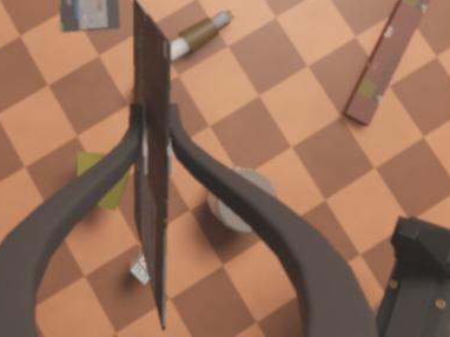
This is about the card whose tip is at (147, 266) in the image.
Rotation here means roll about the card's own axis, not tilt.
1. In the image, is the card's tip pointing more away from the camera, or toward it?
Away
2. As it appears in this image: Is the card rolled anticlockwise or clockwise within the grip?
Anticlockwise
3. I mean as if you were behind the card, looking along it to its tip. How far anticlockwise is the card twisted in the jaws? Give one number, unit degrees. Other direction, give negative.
9
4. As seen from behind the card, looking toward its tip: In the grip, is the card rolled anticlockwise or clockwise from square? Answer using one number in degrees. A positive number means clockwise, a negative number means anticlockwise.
-9
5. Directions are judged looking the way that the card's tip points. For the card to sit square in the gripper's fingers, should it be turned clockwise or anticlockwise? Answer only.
Clockwise
